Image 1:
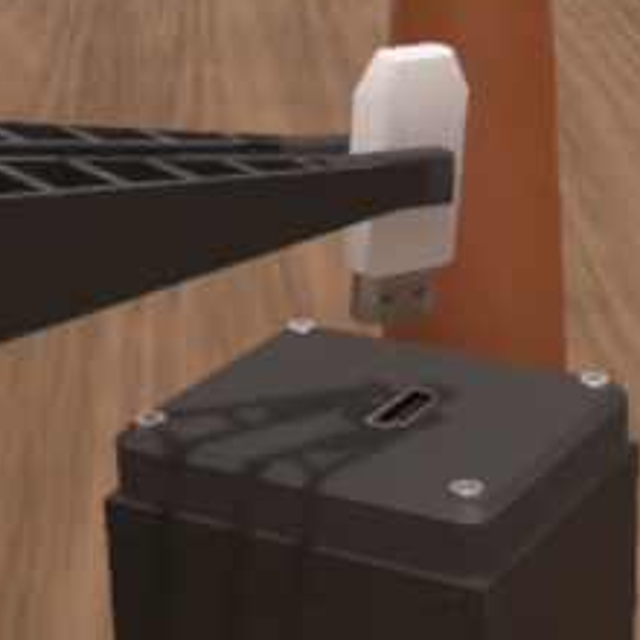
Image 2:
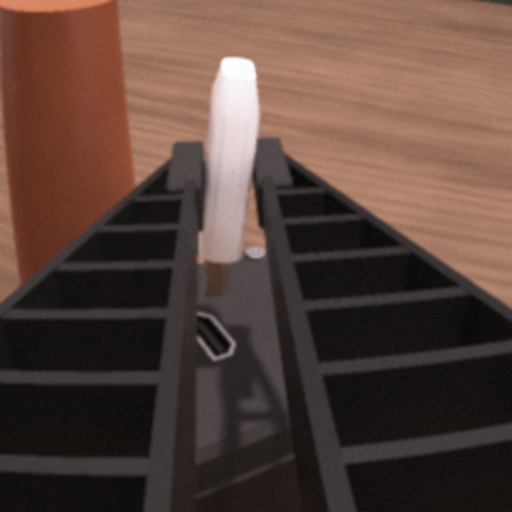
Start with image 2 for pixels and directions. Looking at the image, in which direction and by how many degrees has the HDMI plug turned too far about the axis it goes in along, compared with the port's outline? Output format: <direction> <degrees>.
clockwise 27
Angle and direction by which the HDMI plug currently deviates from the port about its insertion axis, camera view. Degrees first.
27° clockwise
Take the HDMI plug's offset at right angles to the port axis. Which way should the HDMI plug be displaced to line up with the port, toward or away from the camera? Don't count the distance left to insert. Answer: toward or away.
away
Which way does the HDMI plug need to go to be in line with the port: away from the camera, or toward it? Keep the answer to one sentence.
It needs to go away from the camera.
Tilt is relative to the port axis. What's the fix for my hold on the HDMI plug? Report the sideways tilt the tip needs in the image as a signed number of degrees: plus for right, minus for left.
5°
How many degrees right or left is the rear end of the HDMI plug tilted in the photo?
5° right.
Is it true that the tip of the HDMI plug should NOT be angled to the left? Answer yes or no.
yes
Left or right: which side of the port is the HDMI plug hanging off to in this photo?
right
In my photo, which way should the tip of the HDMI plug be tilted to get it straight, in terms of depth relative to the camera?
Away from the camera
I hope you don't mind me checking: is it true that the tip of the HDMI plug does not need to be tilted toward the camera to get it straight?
Yes
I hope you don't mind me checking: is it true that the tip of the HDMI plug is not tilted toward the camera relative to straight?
No
